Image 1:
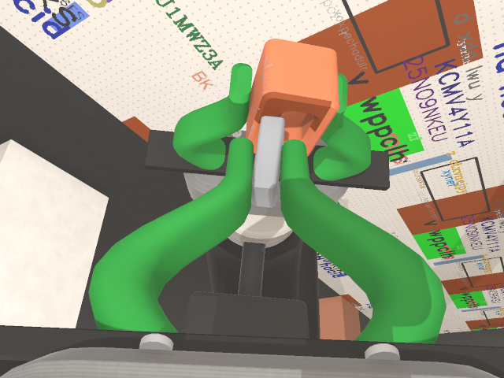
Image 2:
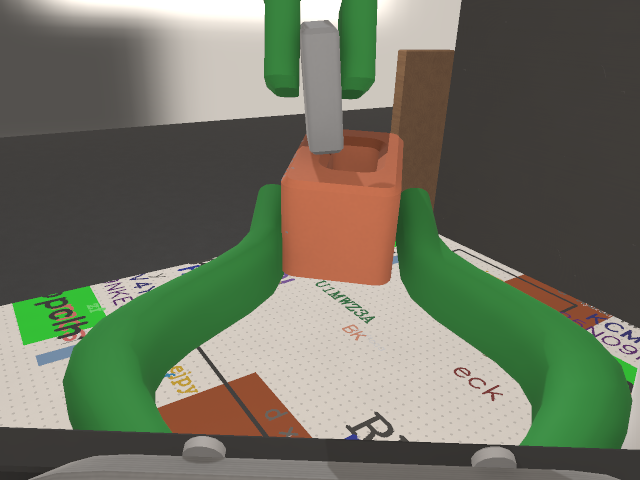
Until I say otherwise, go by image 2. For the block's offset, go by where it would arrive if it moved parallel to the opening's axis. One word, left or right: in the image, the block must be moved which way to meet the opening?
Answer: right
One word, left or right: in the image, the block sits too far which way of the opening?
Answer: left
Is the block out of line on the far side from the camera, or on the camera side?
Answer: On the far side from the camera, 2 mm.
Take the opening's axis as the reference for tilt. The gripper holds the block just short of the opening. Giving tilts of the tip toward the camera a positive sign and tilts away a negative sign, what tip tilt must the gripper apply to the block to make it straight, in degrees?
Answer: -1.8°
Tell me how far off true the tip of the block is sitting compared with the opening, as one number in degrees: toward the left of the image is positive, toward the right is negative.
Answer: -5.3°
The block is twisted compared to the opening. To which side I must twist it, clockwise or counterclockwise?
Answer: Clockwise
